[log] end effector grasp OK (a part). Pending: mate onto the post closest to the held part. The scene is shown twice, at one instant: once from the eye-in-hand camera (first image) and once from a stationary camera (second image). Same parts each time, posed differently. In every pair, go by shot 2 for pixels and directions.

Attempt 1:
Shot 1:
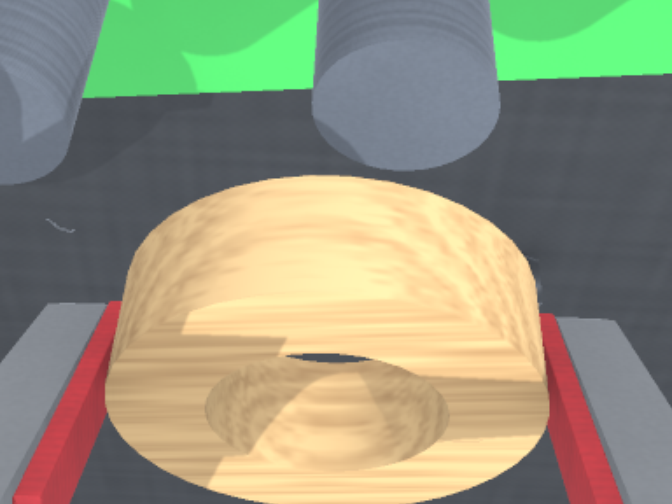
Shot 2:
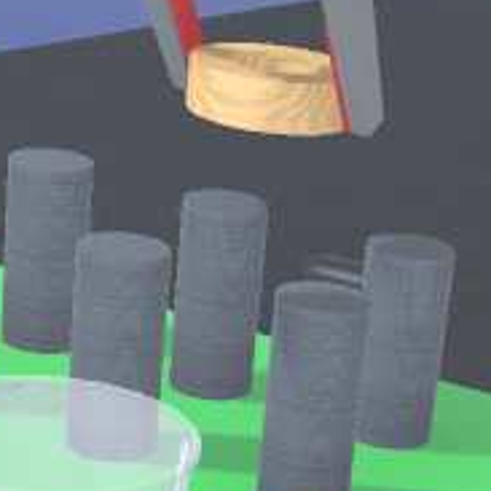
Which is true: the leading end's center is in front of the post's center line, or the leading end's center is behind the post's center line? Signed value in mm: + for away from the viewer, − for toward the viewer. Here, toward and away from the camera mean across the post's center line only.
0.0

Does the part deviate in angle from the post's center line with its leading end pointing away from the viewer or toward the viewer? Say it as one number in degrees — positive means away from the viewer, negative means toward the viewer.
0

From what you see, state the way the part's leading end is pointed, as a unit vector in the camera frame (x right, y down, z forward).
[-0.13, 0.90, 0.41]

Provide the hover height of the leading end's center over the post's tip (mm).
25.7

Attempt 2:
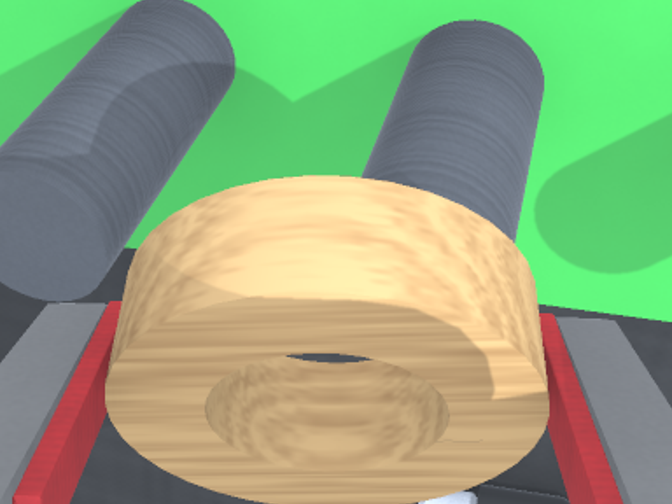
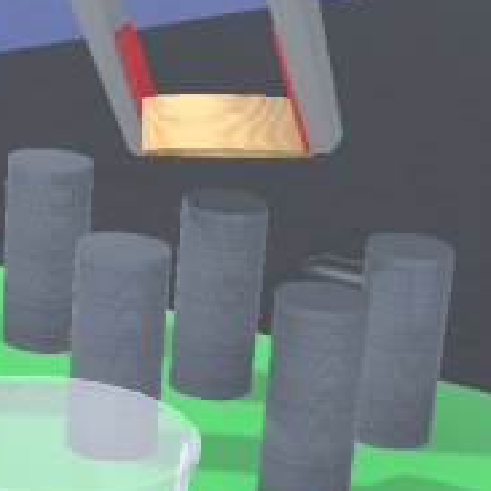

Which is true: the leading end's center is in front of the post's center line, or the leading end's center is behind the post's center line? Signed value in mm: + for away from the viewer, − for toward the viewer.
-13.3

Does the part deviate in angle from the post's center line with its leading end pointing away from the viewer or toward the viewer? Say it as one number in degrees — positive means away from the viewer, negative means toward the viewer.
-18

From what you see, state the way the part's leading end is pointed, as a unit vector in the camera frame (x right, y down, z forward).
[-0.01, 0.99, 0.12]

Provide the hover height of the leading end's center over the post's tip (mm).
16.8

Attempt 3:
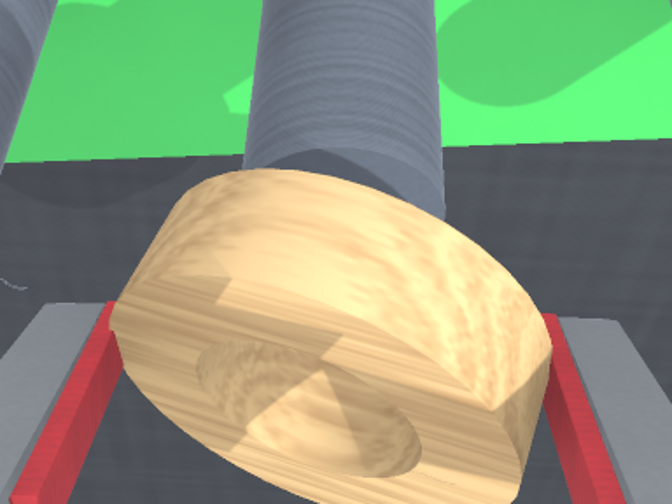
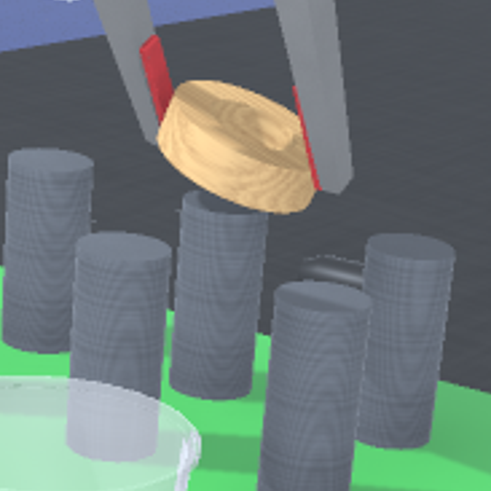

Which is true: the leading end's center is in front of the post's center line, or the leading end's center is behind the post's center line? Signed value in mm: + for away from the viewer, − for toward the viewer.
5.4

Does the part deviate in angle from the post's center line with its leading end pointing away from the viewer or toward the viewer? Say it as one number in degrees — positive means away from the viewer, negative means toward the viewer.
9

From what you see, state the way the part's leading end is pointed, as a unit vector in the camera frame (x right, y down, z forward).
[-0.42, 0.77, 0.49]

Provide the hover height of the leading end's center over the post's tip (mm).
8.4

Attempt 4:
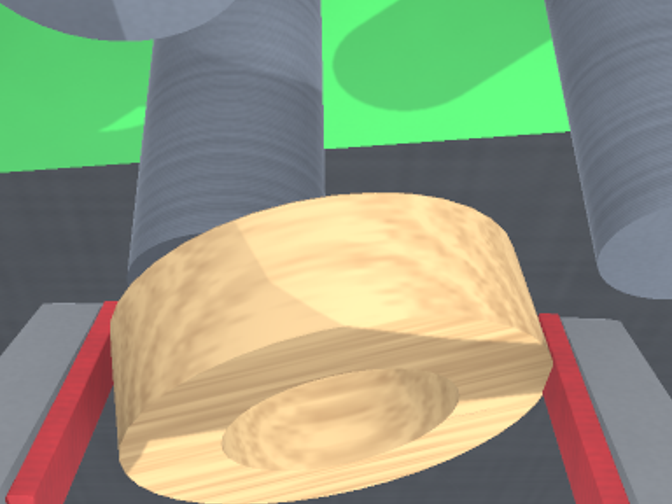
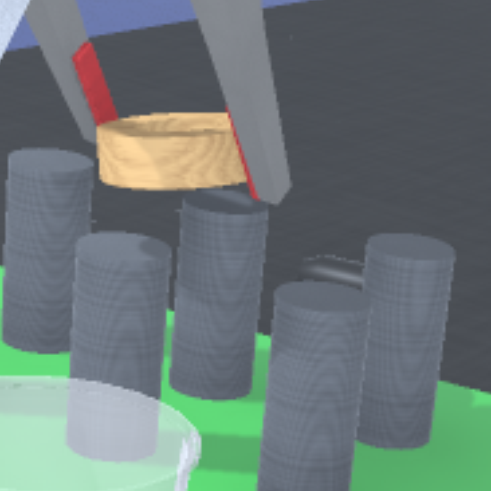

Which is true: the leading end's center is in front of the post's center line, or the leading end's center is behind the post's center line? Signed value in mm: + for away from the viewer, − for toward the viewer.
1.1

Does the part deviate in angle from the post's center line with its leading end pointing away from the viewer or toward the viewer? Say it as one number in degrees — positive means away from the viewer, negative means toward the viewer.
-6

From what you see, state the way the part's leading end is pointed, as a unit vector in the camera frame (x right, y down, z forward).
[0.03, 0.94, 0.34]

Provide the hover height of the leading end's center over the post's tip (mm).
6.0

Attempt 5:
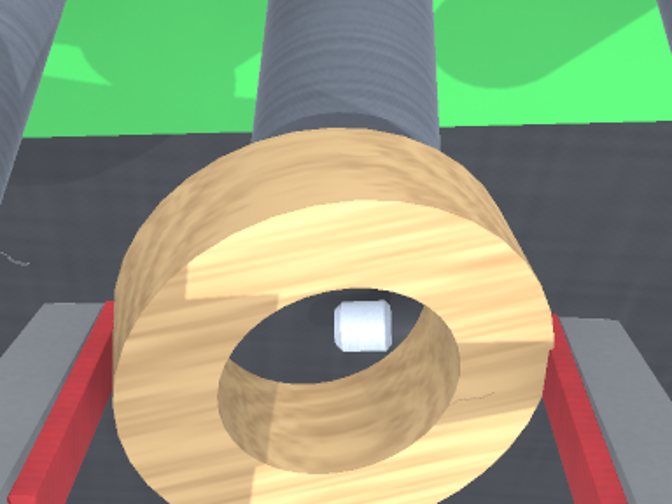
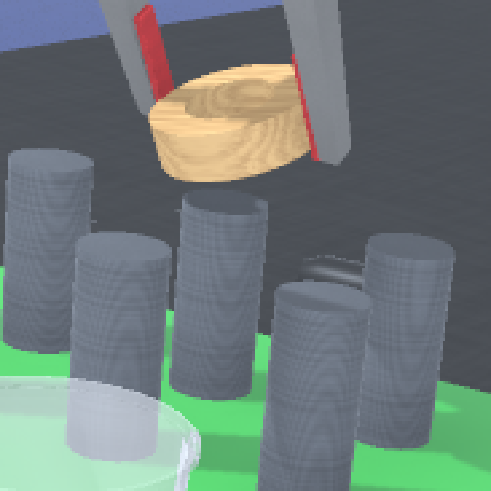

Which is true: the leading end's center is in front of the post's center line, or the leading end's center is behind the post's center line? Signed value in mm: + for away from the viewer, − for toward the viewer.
0.8

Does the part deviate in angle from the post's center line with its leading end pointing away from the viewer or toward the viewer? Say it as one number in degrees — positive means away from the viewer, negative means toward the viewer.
9

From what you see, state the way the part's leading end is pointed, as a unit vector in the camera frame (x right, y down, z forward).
[0.19, 0.81, 0.55]

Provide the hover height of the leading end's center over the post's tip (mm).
15.9

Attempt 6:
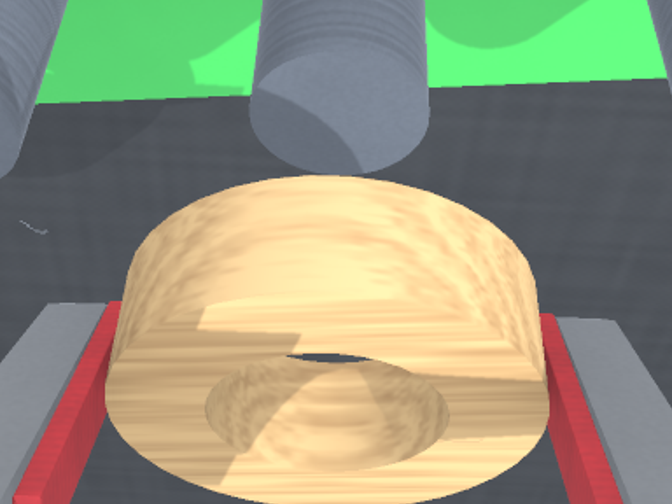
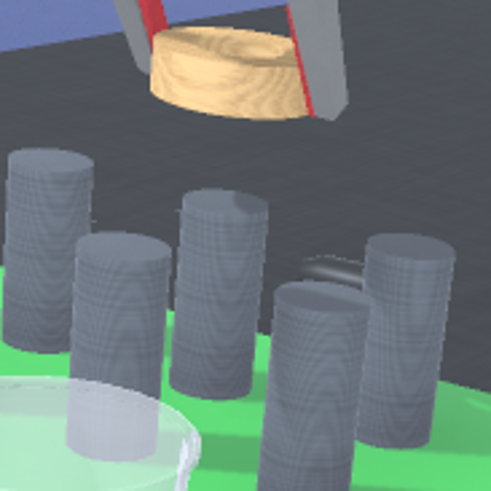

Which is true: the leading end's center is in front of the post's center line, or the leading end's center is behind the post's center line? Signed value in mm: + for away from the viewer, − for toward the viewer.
0.0

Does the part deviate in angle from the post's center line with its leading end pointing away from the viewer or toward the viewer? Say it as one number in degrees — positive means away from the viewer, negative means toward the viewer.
0

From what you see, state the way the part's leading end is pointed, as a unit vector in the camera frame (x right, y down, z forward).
[-0.13, 0.90, 0.41]

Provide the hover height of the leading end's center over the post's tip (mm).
28.8
